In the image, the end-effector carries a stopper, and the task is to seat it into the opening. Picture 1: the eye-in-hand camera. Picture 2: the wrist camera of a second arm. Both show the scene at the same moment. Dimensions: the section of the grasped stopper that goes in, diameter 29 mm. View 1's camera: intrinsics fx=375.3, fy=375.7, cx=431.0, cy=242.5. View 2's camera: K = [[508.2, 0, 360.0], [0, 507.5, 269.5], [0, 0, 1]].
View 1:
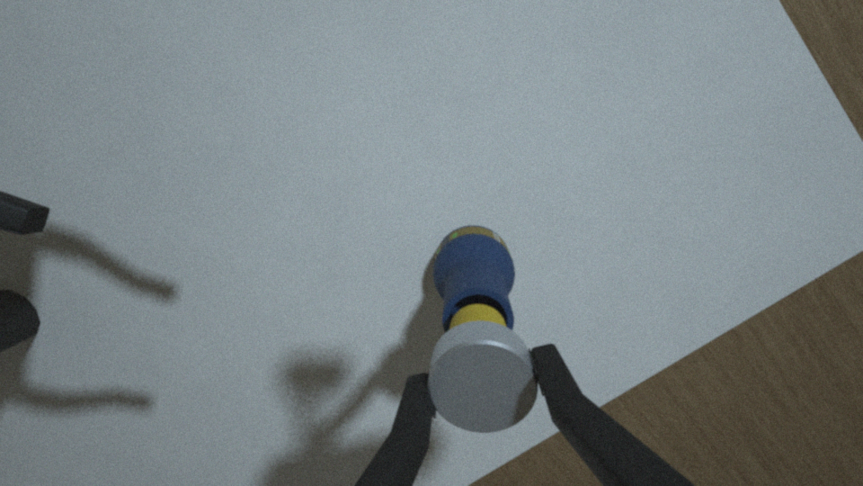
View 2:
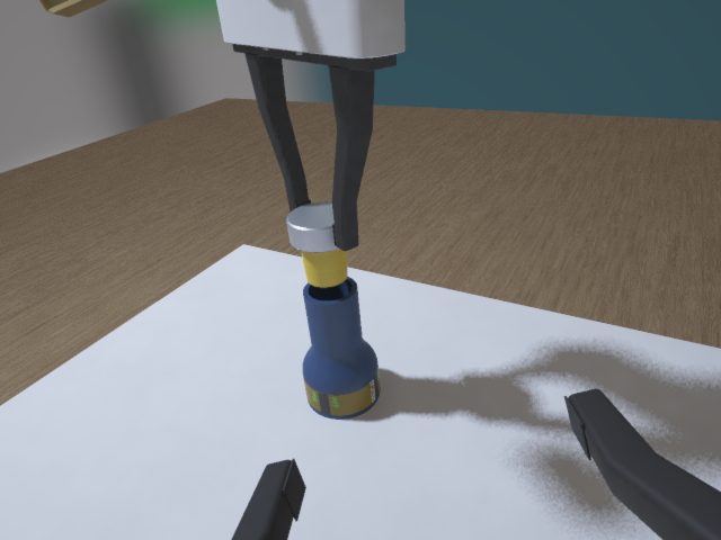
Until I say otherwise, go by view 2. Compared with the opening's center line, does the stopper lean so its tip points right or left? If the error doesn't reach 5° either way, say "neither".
neither
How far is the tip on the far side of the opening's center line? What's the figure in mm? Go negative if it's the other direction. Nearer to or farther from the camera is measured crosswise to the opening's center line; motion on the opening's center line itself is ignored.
-0.8
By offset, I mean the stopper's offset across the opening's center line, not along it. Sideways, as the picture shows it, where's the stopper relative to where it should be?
Too far left
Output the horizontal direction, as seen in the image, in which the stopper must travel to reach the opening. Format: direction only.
right
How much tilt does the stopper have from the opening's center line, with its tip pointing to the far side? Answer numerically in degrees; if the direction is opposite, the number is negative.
0
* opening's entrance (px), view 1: (477, 321)
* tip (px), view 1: (477, 329)
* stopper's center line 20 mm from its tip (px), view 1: (479, 352)
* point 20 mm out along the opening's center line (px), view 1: (479, 342)
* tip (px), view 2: (327, 276)
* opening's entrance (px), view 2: (330, 288)
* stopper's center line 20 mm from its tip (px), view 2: (323, 249)
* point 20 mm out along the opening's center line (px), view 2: (326, 262)
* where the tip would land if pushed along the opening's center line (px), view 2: (328, 289)
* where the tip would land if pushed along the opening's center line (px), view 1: (476, 319)
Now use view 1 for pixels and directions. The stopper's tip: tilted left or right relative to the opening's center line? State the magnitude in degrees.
0°
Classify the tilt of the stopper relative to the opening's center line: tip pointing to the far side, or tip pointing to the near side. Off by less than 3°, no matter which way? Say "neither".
neither
